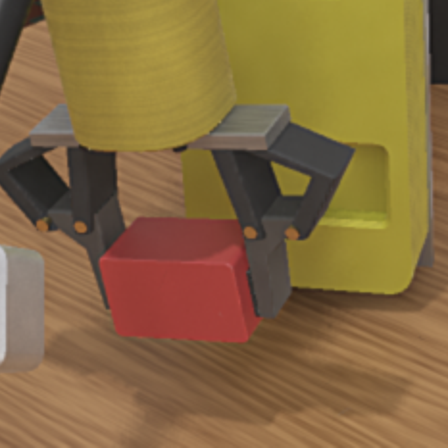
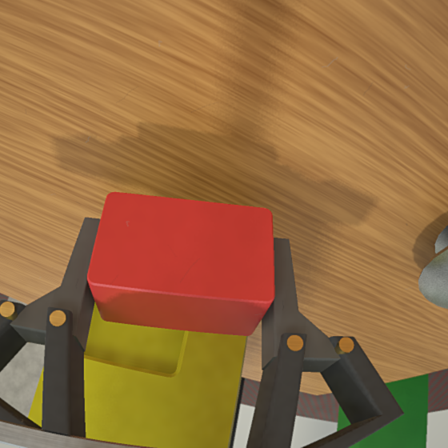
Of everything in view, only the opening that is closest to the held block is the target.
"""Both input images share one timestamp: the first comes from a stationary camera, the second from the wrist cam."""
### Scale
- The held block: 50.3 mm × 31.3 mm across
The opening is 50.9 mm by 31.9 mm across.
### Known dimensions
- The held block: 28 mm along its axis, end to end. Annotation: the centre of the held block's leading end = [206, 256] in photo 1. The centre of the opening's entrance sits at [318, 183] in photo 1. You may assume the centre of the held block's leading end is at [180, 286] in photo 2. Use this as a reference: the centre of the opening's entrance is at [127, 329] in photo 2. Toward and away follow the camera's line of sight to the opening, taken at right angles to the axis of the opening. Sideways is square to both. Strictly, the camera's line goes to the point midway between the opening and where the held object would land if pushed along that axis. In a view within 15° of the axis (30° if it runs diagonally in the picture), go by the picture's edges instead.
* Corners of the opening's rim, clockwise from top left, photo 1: [250, 140], [383, 149], [386, 224], [255, 215]
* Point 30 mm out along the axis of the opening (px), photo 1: [299, 222]
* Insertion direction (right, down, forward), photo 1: [0.19, -0.37, 0.91]
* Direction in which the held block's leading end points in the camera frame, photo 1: [0.31, -0.39, 0.87]
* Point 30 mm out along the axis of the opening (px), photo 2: [112, 305]
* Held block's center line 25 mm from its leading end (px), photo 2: [184, 249]
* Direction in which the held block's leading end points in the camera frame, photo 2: [-0.09, 0.58, 0.81]
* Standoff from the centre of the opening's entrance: 51.2 mm
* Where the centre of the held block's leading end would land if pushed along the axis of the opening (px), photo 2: [190, 333]
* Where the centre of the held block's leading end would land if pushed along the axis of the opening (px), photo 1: [245, 186]
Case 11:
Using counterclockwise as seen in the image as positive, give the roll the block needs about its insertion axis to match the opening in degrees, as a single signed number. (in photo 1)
-6.8
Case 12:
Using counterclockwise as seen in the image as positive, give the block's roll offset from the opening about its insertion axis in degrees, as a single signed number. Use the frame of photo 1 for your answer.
6.8
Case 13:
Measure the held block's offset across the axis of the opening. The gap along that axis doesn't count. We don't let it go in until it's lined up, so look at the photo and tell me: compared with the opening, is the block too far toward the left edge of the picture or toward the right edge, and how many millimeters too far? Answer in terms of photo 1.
Toward the left edge, 23.6 mm
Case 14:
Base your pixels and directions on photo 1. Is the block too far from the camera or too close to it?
Too far from the camera, by 16.4 mm.
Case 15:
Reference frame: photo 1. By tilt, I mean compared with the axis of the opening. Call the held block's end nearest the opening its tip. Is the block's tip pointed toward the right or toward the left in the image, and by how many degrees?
Toward the right, 5.5°
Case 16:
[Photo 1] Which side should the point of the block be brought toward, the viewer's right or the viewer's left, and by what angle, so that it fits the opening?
The viewer's left, 5.5°
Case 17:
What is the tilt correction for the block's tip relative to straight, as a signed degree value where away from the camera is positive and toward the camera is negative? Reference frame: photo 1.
+4.9°
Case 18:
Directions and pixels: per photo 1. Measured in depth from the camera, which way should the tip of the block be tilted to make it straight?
Away from the camera
